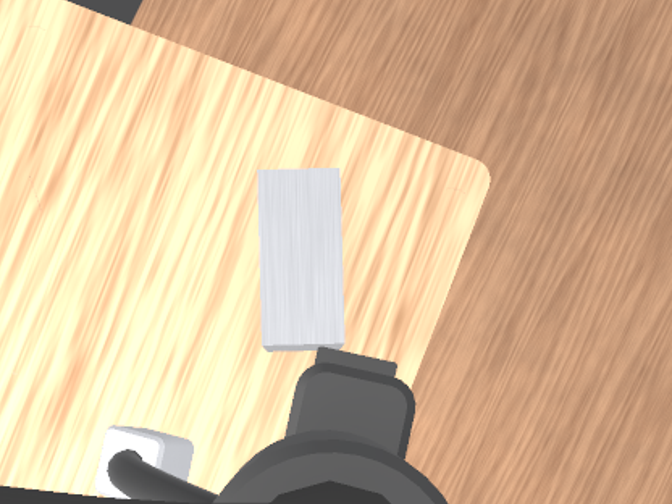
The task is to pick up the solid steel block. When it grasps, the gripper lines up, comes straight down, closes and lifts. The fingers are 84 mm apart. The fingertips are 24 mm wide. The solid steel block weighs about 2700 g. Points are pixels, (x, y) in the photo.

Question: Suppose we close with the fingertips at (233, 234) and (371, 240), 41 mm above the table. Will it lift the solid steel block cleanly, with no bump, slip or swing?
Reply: No.
